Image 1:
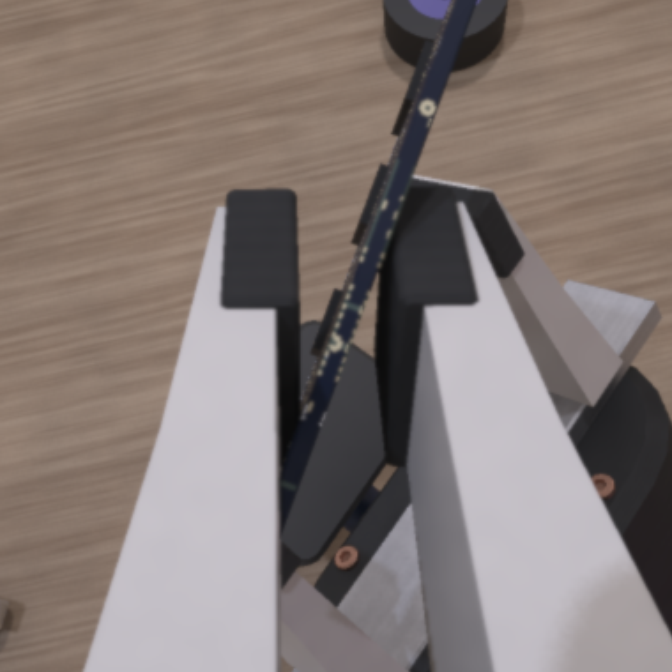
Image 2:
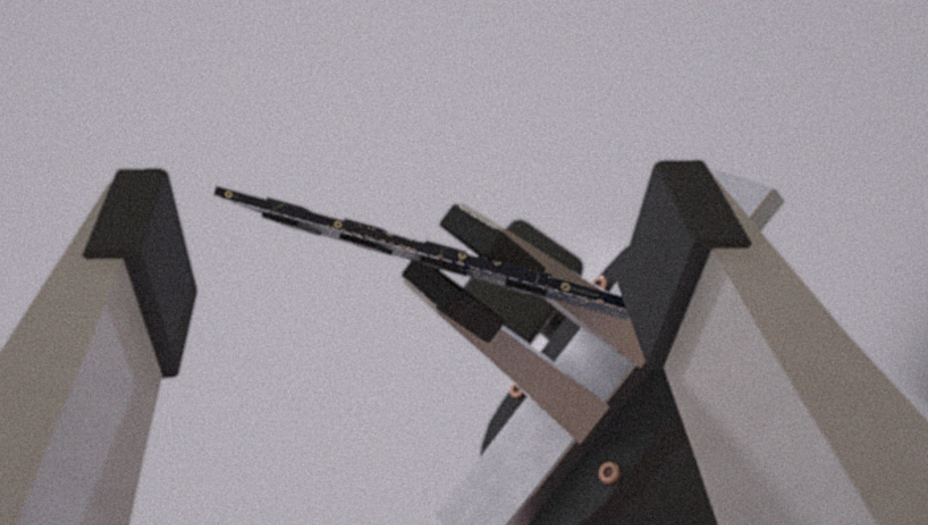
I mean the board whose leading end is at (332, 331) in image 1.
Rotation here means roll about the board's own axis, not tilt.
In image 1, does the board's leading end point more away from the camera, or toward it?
Away
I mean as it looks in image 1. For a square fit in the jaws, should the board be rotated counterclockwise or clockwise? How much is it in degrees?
Counterclockwise, 21°
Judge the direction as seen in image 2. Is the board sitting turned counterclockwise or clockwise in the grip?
Counterclockwise
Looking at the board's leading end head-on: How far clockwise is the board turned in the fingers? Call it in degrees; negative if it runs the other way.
-21
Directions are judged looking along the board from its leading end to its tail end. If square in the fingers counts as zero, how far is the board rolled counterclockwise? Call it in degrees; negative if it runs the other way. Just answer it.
21
